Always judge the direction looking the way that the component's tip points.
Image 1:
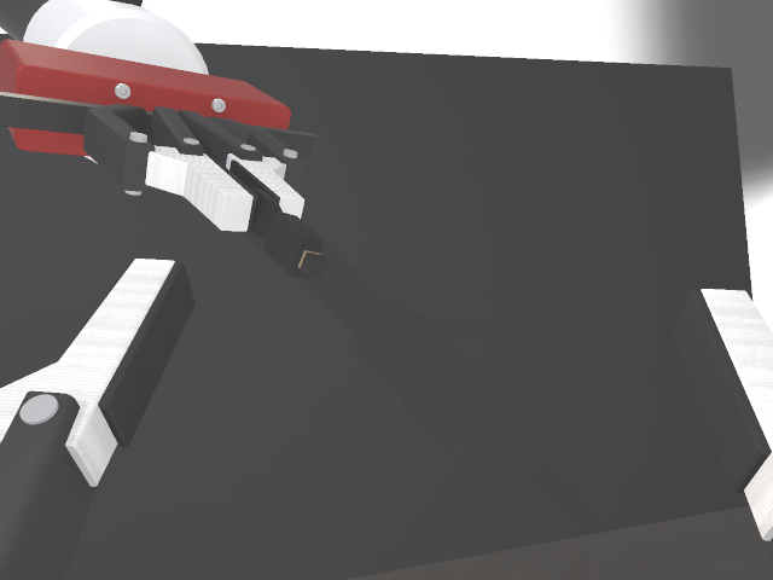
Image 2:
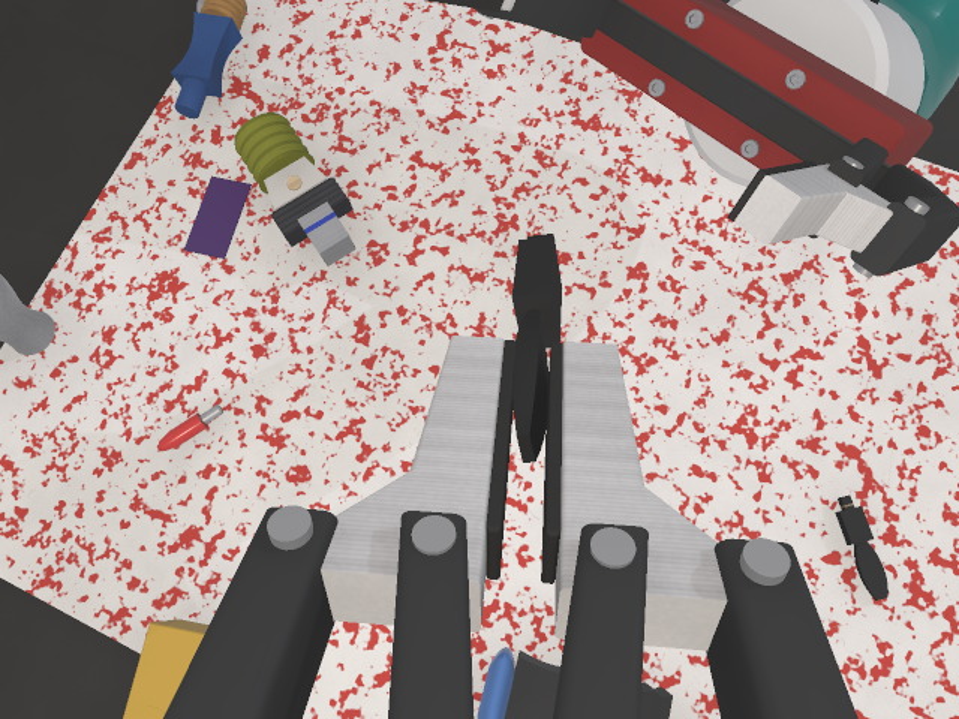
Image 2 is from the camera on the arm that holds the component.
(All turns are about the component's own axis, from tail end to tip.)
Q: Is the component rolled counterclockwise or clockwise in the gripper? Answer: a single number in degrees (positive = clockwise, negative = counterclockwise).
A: -11
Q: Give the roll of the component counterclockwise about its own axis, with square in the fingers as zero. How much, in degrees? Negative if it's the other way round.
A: 11
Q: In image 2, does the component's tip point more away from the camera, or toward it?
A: Away
